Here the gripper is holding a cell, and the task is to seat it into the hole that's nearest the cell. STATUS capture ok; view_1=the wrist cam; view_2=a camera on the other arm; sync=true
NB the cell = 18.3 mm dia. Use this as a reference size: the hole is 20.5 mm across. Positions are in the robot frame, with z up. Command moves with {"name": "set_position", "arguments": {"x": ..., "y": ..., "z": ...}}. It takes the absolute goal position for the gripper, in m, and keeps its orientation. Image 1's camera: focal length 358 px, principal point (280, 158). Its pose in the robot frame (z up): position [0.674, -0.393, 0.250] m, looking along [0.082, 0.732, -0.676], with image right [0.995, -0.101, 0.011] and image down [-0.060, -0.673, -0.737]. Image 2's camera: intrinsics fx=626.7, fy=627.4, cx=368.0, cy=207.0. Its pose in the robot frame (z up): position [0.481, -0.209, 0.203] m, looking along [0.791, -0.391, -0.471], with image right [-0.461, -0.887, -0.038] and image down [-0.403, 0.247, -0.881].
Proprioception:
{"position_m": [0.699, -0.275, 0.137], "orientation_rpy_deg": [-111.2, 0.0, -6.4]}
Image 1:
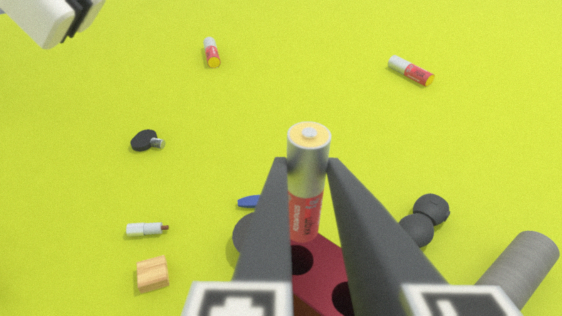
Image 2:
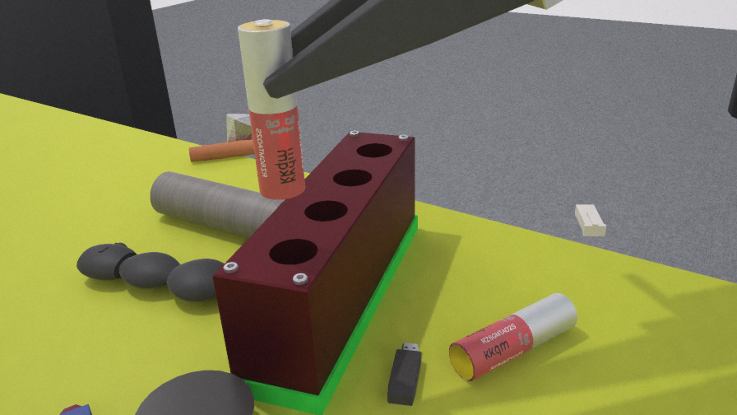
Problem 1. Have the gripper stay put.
{"name": "set_position", "arguments": {"x": 0.699, "y": -0.275, "z": 0.137}}

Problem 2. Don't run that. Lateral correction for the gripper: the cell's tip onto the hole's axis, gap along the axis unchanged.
{"name": "set_position", "arguments": {"x": 0.697, "y": -0.276, "z": 0.137}}
